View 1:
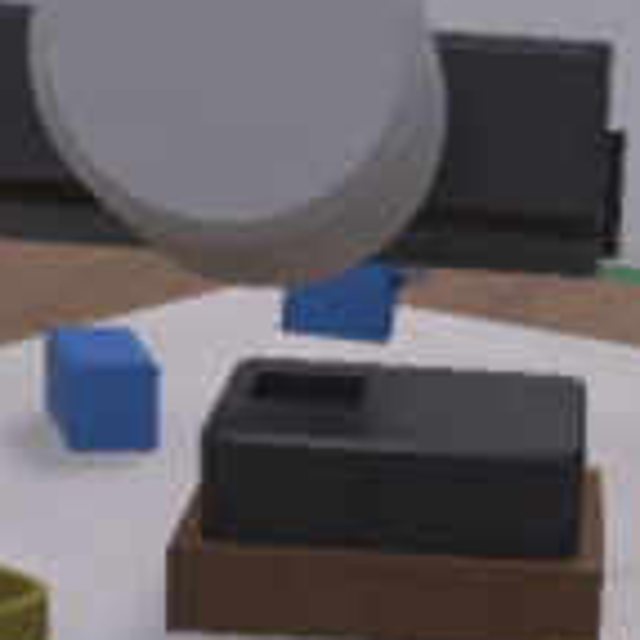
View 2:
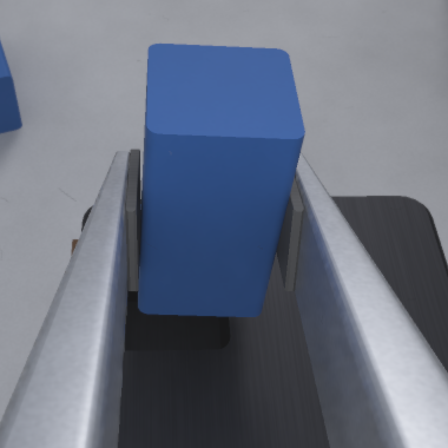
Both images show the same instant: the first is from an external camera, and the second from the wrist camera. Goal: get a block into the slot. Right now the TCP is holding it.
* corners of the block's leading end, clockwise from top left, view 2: [140, 222], [252, 226], [262, 317], [137, 314]
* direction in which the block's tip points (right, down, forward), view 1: [-0.12, 0.97, 0.22]
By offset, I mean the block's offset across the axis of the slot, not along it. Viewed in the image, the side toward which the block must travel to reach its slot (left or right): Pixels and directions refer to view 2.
Left
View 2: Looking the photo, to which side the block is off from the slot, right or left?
Right
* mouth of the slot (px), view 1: [309, 386]
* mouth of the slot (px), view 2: [166, 296]
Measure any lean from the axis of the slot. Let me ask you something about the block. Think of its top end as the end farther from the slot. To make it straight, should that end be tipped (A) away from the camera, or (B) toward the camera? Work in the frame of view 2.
B
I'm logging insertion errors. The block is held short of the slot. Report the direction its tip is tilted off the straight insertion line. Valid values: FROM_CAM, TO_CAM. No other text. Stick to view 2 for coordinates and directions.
TO_CAM
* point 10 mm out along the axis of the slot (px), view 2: [166, 268]
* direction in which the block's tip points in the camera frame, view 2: [-0.05, 0.71, 0.71]
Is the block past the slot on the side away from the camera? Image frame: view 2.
No
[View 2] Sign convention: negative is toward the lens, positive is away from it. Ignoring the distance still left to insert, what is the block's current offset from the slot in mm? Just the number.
-1.5
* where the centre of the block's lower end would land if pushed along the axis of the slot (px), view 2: [196, 303]
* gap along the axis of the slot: 13.0 mm
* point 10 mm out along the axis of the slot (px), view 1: [310, 342]
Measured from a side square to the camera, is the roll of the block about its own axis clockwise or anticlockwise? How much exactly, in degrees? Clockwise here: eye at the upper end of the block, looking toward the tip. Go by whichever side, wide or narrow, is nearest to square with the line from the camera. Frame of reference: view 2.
anticlockwise, 8 degrees
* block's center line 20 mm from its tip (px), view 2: [208, 192]
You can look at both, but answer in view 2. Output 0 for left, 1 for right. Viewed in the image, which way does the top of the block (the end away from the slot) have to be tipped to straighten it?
0
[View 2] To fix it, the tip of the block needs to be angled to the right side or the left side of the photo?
It needs to be angled to the right side.
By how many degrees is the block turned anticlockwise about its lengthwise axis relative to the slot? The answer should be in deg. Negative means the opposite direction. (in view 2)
-1
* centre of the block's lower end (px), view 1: [337, 331]
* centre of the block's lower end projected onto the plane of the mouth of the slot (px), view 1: [335, 390]
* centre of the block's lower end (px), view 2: [198, 267]
